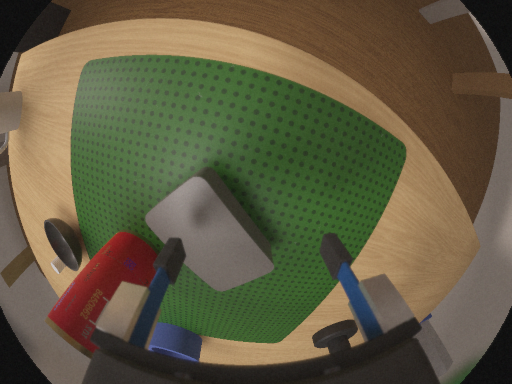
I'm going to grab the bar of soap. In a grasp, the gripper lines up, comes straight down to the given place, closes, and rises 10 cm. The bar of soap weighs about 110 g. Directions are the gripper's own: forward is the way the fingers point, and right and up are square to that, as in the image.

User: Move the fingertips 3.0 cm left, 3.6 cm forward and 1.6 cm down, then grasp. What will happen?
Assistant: It's held firmly, and lifts cleanly.
